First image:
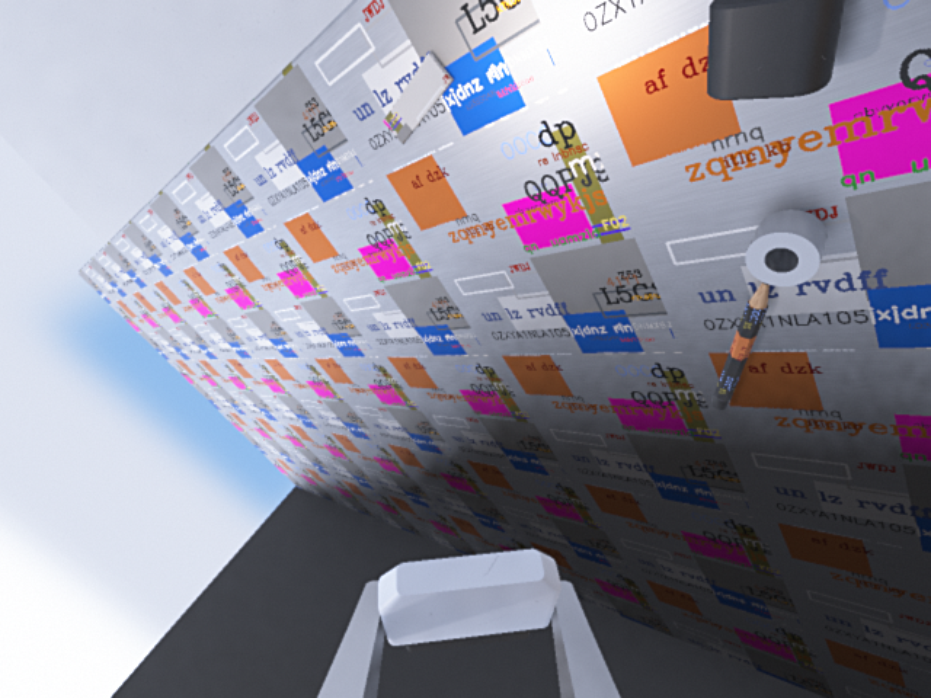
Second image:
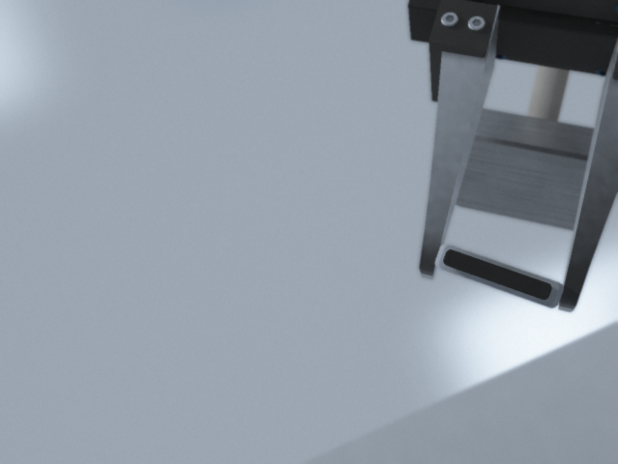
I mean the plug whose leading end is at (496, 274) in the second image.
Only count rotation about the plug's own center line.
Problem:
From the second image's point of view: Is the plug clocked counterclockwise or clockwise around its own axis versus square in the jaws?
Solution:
Clockwise

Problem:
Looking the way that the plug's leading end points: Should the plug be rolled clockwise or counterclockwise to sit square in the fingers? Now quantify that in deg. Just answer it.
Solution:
Clockwise, 6°

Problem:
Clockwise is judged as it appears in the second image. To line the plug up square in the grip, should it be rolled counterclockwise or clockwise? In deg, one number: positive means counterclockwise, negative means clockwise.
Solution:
6
